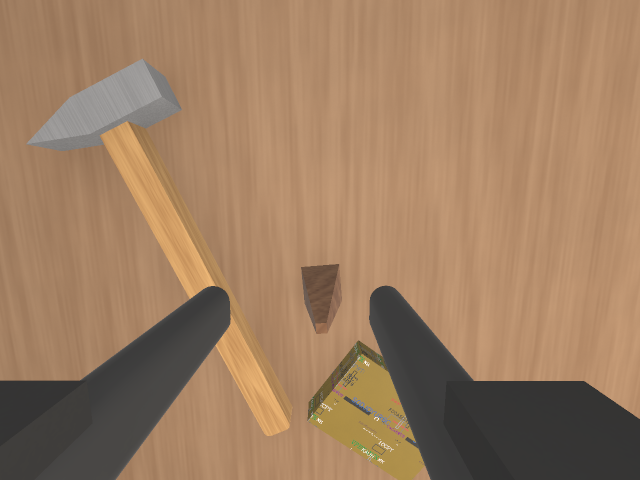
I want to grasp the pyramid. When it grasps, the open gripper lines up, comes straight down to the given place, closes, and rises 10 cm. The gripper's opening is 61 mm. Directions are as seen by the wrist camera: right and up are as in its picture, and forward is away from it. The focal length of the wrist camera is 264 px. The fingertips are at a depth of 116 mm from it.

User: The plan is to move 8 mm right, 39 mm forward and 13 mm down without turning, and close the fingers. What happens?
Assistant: It's held firmly, and lifts cleanly.

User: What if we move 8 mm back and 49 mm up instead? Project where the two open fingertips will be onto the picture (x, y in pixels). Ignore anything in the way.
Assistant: (223, 195) and (372, 194)

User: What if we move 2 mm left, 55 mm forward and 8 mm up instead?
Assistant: (256, 275) and (350, 275)

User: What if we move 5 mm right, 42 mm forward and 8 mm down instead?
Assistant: (261, 305) and (364, 305)

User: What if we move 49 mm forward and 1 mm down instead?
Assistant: (257, 291) and (354, 290)
